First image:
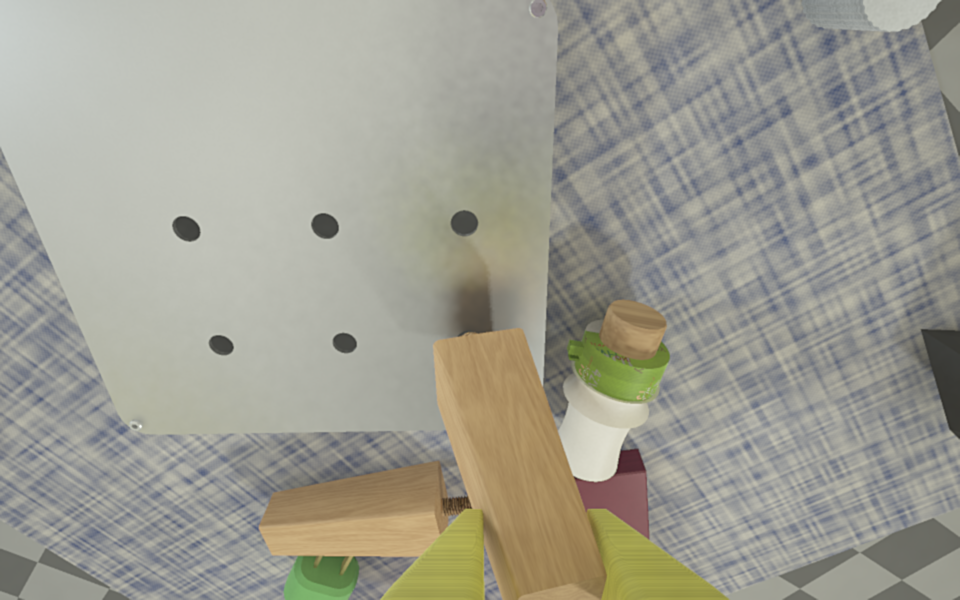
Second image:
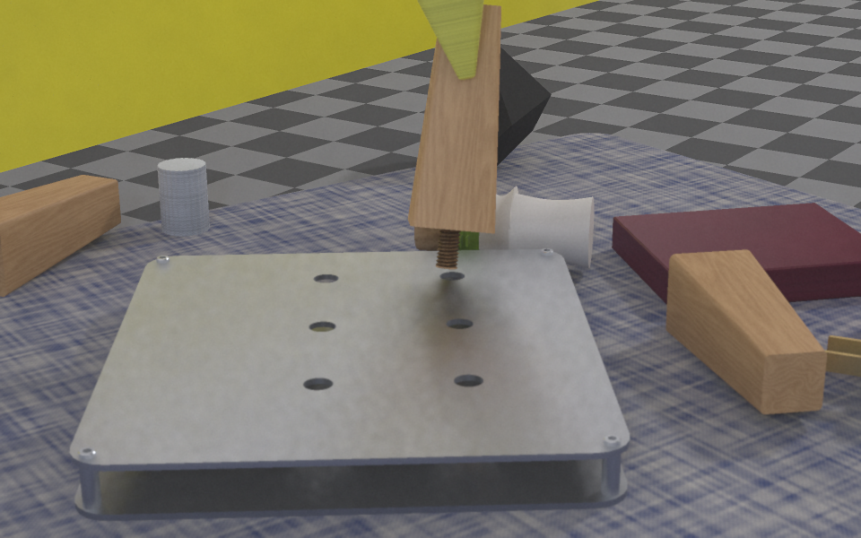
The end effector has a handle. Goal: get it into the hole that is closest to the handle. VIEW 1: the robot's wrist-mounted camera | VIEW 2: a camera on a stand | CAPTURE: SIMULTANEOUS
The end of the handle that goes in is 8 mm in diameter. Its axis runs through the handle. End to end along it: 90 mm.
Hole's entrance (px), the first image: (468,341)
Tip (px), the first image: (470,340)
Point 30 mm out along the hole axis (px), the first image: (466,395)
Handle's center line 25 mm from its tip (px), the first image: (487,391)
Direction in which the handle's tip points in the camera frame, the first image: [-0.22, -0.55, 0.81]
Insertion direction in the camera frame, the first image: [0.00, -0.47, 0.88]
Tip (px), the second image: (446,267)
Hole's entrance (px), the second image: (452,276)
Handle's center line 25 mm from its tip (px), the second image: (453,196)
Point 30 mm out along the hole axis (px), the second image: (452,193)
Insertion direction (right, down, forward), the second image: [0.01, 0.94, 0.34]
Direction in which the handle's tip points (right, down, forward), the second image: [-0.09, 0.99, 0.12]
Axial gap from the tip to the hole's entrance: 2.9 mm
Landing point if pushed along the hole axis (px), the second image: (446,275)
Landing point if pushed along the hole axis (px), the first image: (470,336)

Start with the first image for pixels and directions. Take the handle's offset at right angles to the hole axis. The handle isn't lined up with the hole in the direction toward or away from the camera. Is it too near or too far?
Too near

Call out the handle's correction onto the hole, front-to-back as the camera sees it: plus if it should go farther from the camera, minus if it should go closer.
+2.0 mm

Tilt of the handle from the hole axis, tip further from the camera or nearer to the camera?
Nearer

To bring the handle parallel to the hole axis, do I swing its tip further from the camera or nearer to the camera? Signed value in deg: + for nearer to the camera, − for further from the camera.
-6

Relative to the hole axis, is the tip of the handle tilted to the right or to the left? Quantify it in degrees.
13° left

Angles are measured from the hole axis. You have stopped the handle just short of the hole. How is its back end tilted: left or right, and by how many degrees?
Right, 13°
